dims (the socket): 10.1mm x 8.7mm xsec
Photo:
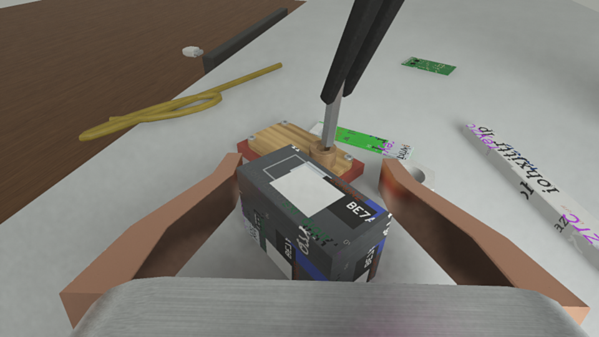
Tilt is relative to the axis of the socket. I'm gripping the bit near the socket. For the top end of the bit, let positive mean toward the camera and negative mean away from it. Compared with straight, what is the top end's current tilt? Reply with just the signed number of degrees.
8
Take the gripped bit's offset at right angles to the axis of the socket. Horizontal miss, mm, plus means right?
3 mm
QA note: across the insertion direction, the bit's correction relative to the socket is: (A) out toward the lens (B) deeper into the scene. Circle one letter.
B
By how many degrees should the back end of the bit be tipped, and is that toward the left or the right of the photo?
3°, toward the left.
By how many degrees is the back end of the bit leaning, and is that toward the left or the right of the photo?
3°, toward the right.
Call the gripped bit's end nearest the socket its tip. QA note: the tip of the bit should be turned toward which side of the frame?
Right
